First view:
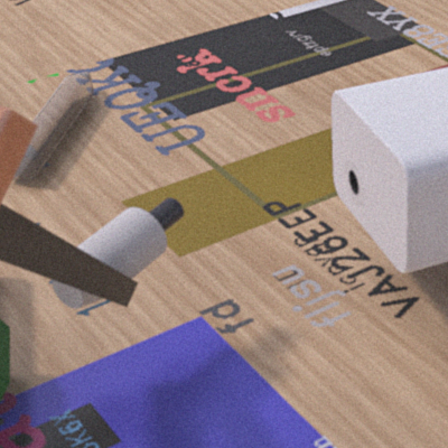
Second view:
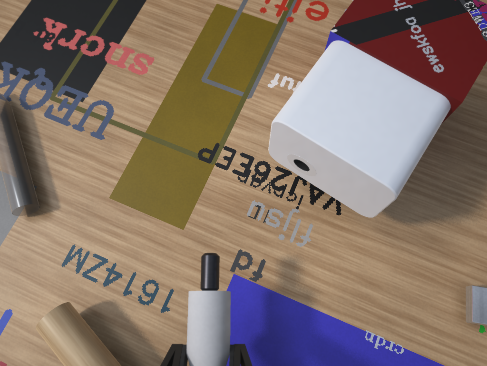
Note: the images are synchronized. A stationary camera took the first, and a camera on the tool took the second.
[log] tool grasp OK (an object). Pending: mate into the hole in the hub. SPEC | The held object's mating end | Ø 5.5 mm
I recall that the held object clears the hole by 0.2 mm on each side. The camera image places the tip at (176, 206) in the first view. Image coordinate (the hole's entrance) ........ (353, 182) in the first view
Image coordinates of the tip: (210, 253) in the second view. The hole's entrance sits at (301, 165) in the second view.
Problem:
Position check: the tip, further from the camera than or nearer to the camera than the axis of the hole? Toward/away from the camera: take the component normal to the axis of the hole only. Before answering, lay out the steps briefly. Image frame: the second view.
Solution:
The second view: tip at (210, 253), hole at (301, 165)
The first view: tip at (176, 206), hole at (353, 182)
Let g be the gap along the axis, d the offset away from the second view's camera, and s the offset to the right in the second view
s ≈ -7.2 mm
In the second view it looks 37.0 mm out along the axis: 0.93 g + 0.38 d + 0.01 s = 37.0
In the first view it looks -4.1 mm across the axis (down is positive): 0.75 d + 0.67 s = -4.1
Solving: g = 39.5 mm, d = 1.0 mm
So: Further
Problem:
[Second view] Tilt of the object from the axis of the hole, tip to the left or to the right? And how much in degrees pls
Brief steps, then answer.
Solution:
Tip at (210, 253)
30 mm back along its center line: (208, 362)
If it were straight, that would be at (147, 341)
The difference has a component of 61.6 px to the right
At about 3.6 px/mm, that's 61.6 / 3.6 = 17.1 mm
Its rear end leans asin(17.1 / 30) = 35° that way, so its tip points to the left
So: Left, 35°
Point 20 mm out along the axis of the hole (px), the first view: (271, 202)
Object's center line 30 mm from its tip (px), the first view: (83, 280)
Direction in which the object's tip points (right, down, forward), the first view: [0.46, -0.49, 0.74]
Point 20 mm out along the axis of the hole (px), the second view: (267, 214)
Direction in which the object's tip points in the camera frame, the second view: [0.00, -0.96, 0.29]
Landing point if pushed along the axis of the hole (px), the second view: (282, 153)
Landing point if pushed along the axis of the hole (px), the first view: (341, 167)
